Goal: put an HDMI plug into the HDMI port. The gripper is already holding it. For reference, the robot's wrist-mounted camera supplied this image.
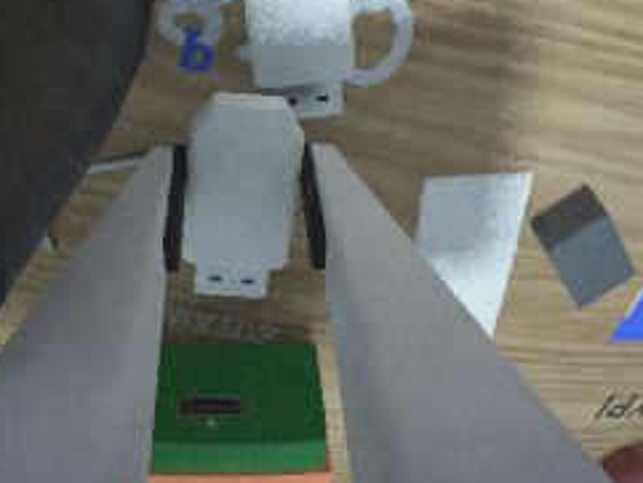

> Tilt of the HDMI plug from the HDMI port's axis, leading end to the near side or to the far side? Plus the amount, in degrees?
4° to the near side

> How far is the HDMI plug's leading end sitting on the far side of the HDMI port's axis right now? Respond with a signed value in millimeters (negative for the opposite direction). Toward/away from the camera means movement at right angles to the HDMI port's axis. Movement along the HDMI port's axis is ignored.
+2.9

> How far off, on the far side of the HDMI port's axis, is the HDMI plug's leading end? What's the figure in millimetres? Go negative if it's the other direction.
+2.9

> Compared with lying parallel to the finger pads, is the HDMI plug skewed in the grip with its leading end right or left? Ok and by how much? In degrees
6° left

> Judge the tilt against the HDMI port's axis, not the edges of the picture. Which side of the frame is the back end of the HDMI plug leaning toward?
Right

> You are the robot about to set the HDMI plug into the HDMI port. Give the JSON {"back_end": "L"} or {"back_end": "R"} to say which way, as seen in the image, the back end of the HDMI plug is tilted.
{"back_end": "R"}
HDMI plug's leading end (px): x=229, y=289
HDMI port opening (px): x=211, y=405
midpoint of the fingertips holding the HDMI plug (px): x=242, y=157
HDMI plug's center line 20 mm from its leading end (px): x=238, y=207
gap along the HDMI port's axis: 34.2 mm
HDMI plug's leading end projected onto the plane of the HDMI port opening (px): x=232, y=395
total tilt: 7°
